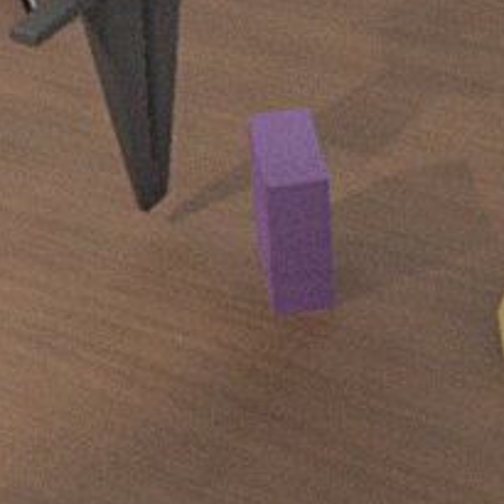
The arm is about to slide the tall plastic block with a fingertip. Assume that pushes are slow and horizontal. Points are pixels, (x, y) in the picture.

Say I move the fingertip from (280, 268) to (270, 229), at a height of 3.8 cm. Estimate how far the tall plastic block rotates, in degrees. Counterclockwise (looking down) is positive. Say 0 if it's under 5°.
-7
